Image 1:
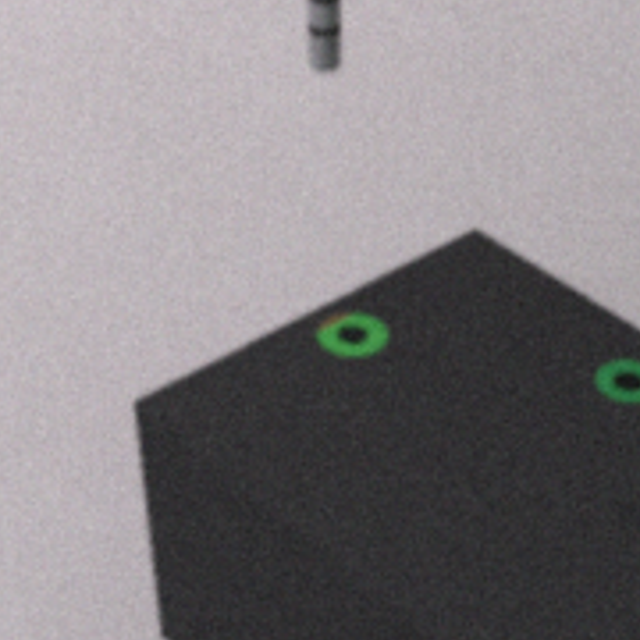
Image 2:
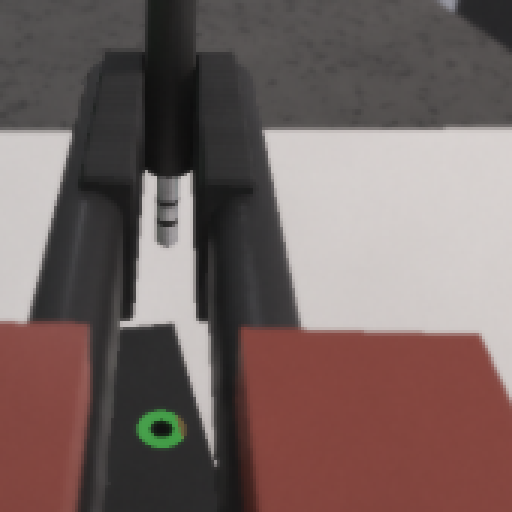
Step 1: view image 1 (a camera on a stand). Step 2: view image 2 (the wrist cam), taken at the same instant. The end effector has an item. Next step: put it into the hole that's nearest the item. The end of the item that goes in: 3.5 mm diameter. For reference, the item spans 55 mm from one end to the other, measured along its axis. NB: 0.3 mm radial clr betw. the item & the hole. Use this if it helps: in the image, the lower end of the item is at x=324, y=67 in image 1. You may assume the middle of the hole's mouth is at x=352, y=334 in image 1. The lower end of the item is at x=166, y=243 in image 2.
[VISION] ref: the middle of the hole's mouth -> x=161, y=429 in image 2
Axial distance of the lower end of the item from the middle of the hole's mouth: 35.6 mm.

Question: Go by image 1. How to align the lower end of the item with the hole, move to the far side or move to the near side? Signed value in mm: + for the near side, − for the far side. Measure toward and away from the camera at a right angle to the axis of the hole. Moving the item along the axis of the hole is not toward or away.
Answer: -1.7

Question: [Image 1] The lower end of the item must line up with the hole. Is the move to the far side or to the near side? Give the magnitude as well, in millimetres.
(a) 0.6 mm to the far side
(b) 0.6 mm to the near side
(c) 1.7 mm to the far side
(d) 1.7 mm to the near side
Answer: c
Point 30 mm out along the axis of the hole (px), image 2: x=164, y=286
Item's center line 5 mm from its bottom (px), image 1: x=324, y=22
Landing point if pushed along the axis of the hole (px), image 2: x=162, y=413

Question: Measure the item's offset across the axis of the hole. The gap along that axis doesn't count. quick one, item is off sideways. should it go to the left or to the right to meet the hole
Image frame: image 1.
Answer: to the right

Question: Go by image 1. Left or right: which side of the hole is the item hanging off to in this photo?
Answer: left
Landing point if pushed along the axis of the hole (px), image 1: x=326, y=342
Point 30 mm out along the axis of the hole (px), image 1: x=354, y=109
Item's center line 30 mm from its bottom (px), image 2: x=169, y=68

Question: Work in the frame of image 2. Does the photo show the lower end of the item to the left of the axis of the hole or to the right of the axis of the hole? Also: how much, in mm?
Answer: Right, 0.2 mm
